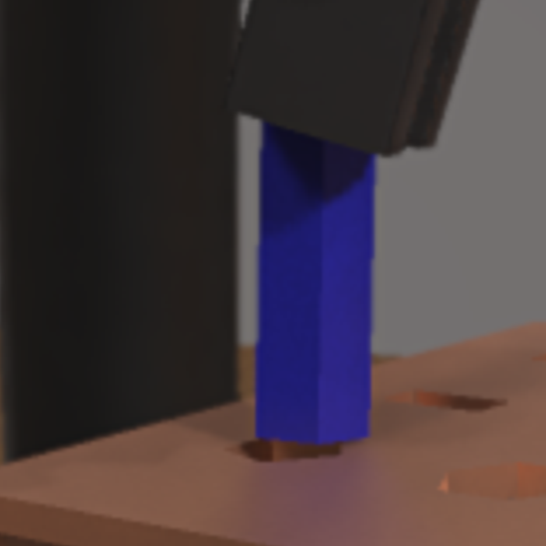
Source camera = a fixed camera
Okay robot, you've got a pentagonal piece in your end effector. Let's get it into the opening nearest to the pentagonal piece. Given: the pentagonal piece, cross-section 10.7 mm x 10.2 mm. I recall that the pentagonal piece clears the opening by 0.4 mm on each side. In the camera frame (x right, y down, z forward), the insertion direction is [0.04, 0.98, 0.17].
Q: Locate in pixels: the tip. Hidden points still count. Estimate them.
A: [309, 434]
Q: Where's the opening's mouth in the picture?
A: [287, 447]
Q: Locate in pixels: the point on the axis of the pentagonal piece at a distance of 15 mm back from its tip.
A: [313, 274]
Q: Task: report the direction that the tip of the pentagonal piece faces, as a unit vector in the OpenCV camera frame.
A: [-0.02, 0.99, 0.10]
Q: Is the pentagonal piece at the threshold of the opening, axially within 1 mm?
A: Yes
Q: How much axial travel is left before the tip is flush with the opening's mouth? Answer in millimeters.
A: 0.6 mm
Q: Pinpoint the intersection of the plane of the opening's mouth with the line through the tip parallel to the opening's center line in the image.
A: [309, 441]
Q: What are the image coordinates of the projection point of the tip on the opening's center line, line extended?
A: [287, 441]
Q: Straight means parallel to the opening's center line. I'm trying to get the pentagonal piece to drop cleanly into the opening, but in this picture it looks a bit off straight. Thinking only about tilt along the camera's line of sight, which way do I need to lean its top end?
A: Toward the camera
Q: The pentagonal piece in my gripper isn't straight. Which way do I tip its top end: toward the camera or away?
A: Toward the camera.
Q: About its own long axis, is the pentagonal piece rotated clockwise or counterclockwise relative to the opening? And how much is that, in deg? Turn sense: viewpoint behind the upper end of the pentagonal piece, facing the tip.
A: 29° counterclockwise
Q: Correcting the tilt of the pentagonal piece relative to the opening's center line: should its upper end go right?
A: No
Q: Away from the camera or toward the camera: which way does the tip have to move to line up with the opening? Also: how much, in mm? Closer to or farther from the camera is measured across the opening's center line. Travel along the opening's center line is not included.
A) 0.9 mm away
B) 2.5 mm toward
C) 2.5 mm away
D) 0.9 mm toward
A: B
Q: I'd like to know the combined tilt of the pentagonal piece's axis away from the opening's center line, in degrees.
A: 5
